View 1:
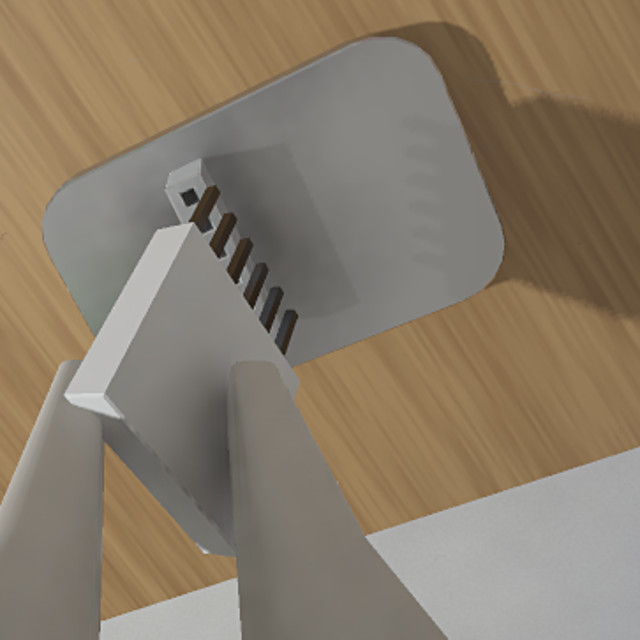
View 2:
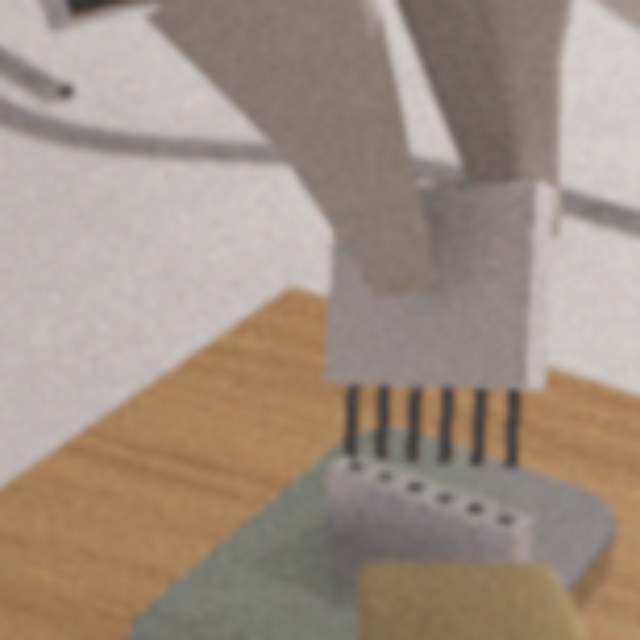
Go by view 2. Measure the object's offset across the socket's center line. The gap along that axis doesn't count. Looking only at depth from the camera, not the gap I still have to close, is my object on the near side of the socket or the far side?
It's on the near side.
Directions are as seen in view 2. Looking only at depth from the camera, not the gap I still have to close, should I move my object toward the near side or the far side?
Toward the far side.
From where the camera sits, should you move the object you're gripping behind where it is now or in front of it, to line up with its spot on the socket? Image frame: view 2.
Behind
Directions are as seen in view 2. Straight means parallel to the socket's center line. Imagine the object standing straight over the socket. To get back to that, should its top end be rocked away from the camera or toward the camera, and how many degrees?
Toward the camera, 32 degrees.
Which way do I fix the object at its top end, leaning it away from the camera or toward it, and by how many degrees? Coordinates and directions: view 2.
Toward the camera, 32°
